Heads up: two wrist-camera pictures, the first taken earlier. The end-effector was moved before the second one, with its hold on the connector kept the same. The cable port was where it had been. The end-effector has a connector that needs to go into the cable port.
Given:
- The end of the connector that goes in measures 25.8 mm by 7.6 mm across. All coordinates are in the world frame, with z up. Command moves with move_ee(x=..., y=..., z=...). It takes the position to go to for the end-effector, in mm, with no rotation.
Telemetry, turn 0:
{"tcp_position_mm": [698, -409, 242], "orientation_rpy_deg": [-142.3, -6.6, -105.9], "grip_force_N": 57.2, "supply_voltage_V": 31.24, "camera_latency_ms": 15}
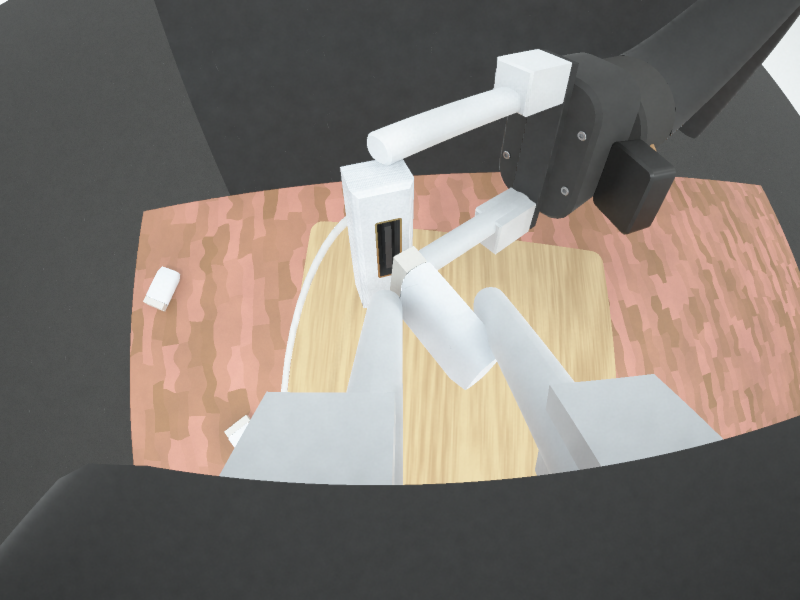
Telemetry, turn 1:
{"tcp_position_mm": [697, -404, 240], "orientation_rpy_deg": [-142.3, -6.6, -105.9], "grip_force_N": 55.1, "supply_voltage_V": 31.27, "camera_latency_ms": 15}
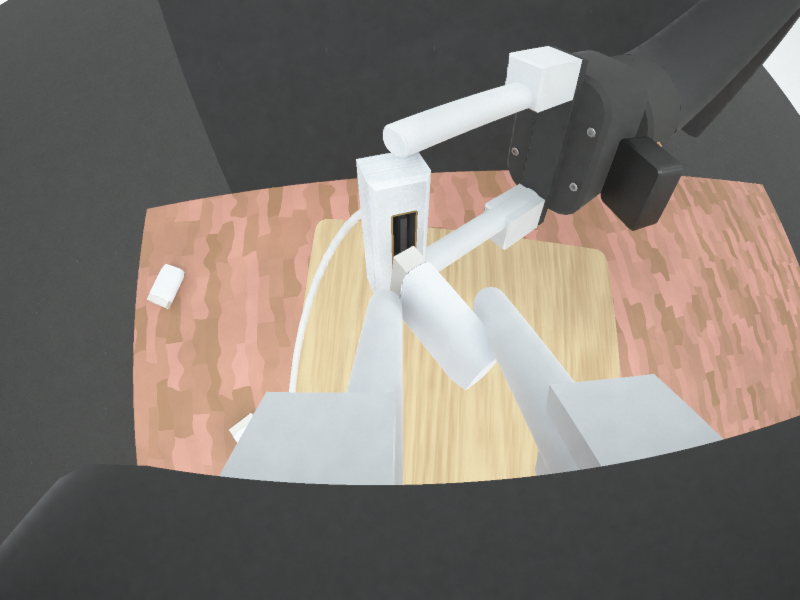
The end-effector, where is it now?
[697, -404, 240]
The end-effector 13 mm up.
move_ee(x=697, y=-404, z=253)
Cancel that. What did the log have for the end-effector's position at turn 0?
[698, -409, 242]
